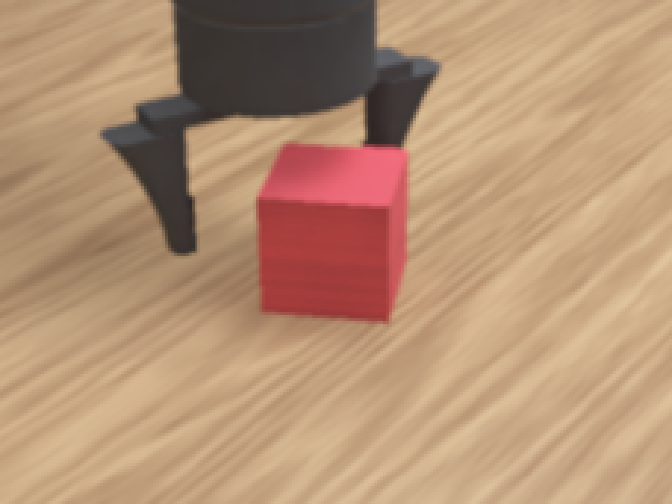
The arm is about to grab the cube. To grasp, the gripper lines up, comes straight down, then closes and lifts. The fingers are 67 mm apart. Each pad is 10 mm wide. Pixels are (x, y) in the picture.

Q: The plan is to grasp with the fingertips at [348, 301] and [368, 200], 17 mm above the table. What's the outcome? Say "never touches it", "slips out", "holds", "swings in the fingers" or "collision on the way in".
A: holds
